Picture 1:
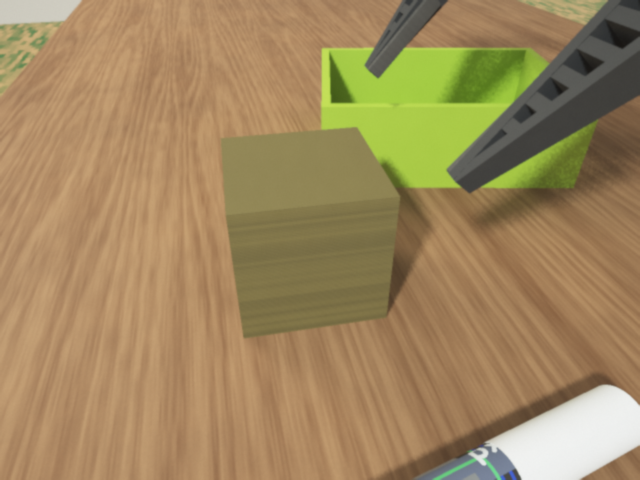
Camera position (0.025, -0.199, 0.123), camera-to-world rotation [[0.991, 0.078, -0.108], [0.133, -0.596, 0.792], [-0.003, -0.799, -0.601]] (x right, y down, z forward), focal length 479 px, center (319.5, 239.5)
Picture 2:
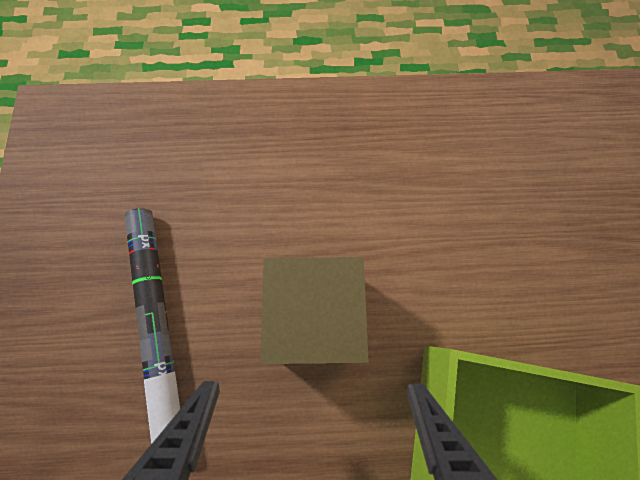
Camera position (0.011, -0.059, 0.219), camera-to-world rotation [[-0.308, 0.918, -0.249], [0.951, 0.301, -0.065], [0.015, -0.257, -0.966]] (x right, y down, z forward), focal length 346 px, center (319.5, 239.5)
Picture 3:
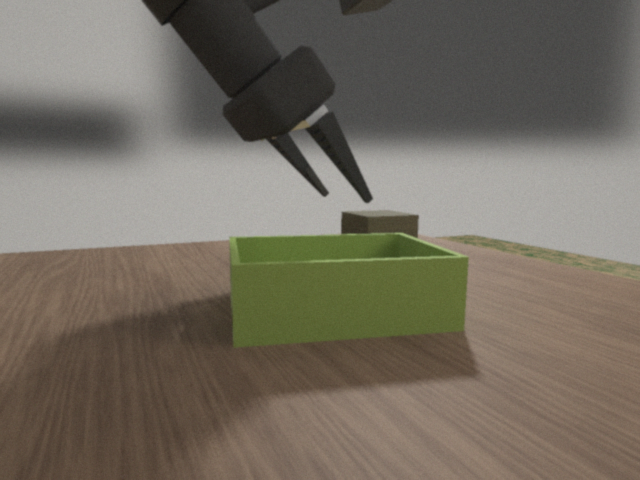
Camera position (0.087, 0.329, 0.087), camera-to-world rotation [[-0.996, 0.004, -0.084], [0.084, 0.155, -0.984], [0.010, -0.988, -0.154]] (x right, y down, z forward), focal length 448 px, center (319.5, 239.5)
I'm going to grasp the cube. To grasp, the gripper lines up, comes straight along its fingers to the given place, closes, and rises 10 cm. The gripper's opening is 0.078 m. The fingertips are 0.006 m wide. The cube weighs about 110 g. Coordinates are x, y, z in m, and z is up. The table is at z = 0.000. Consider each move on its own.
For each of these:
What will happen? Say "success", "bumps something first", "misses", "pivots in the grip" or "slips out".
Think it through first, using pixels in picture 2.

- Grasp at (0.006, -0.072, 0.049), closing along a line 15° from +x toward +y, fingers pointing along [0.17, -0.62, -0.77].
Open fingertips: (286, 400) and (296, 234)
Their height above the table: 0.049 m
Way in: clear.
The fingers overlap it by 0.004 m from their tips.
Width at the pads: 0.050 m
Once gripped, the pads press on it about 5° from head-on.
Weight: about 110 g
Center of mass: (314, 311)
The pads can hold that.
Answer: success

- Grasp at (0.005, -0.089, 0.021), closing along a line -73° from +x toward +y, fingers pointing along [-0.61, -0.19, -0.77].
Open fingertips: (197, 304) and (335, 306)
Their height above the table: 0.021 m
Way in: a finger hits the cube at (341, 362).
Answer: bumps something first

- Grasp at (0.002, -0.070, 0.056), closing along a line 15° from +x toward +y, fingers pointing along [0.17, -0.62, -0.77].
Open fingertips: (294, 396) and (304, 225)
Their height above the table: 0.056 m
Way in: clear.
Between the pads: nothing. They close 0.005 m short of it.
Answer: misses

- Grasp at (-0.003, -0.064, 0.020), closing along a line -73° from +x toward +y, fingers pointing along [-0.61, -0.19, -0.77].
Open fingertips: (246, 303) and (383, 305)
Their height above the table: 0.020 m
Way in: clear.
The fingers overlap it by 0.042 m from their tips.
Width at the pads: 0.050 m
Once gripped, the pads press on it head-on.
Weight: about 110 g
Center of mass: (314, 311)
The pads can hold that.
Answer: success

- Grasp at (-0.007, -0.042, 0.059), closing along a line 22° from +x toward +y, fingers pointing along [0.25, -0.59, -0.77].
Open fingertips: (353, 225) and (372, 398)
Their height above the table: 0.059 m
Way in: clear.
Between the pads: nothing. They close 0.009 m short of it.
Answer: misses

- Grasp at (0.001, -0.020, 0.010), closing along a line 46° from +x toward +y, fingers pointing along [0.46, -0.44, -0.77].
Open fingertips: (351, 277) and (420, 400)
Their height above the table: 0.010 m
Way in: a finger hits the tray at (440, 397).
Answer: bumps something first
